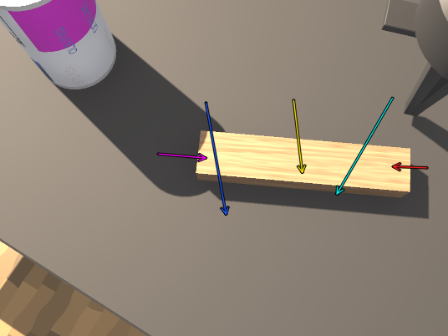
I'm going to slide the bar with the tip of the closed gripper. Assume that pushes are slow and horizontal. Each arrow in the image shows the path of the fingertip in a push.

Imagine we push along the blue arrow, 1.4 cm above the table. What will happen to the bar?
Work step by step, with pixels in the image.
The push goes from [206, 102] to [225, 214].
In the image, it goes mostly down.
The center of mass is at [301, 164].
The push's line passes left of the center of mass.
Pushing down, left of the center of mass, turns it counterclockwise.
Answer: It slides, and turns counterclockwise by about 40° (seen from above).
